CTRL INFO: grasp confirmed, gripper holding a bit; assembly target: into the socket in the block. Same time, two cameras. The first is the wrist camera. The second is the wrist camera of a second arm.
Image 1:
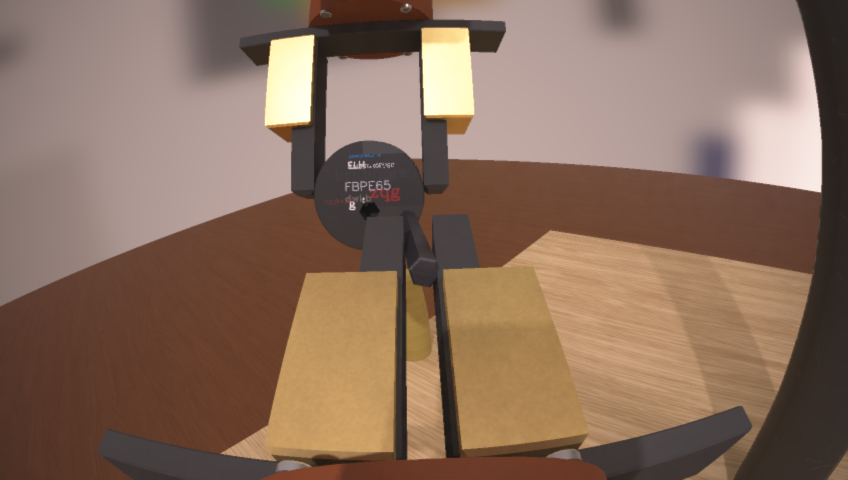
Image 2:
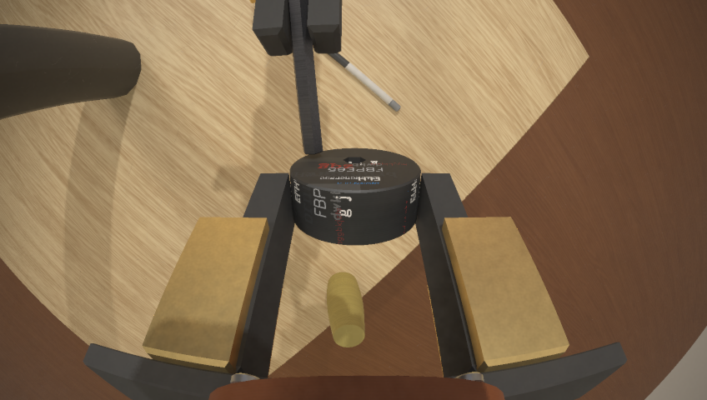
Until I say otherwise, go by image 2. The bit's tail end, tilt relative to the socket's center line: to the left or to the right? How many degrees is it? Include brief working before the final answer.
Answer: Tip at (313, 152)
50 mm back along its center line: (299, 16)
If it were straight, that would be at (309, 15)
The difference has a component of 10.3 px to the left
At about 2.89 px/mm, that's 10.3 / 2.89 = 3.6 mm
Its tail end leans asin(3.6 / 50) = 4° that way, so its tip points to the right
Answer: left, 4°

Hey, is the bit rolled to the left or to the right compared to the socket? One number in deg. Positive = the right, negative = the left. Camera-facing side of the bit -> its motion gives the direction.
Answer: -14

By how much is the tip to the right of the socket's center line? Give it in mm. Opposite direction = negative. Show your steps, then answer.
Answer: Tip at (313, 152), socket at (354, 160)
Gap along the axis ≈ 2.1 mm
Pushed straight in, it lands at (313, 157)
Its miss has a component of 41.0 px to the left
Scale that way ≈ 2.71 px/mm
Offset = 41.0 / 2.71 = 15.1 mm
Answer: -15.1

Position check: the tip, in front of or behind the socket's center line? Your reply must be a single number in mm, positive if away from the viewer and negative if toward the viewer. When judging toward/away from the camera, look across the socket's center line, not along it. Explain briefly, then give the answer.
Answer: Tip at (313, 152), socket at (354, 160)
Gap along the axis ≈ 2.1 mm
Pushed straight in, it lands at (313, 157)
Its miss has a component of 3.5 px away from the viewer
Scale that way ≈ 0.81 px/mm
Offset = 3.5 / 0.81 = 4.3 mm
Answer: +4.3
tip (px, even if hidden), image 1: (407, 219)
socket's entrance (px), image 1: (369, 211)
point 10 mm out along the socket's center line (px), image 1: (366, 215)
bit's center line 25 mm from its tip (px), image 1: (412, 232)
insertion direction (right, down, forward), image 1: [-0.03, -0.23, 0.97]
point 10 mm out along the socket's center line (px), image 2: (354, 133)
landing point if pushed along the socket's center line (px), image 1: (407, 218)
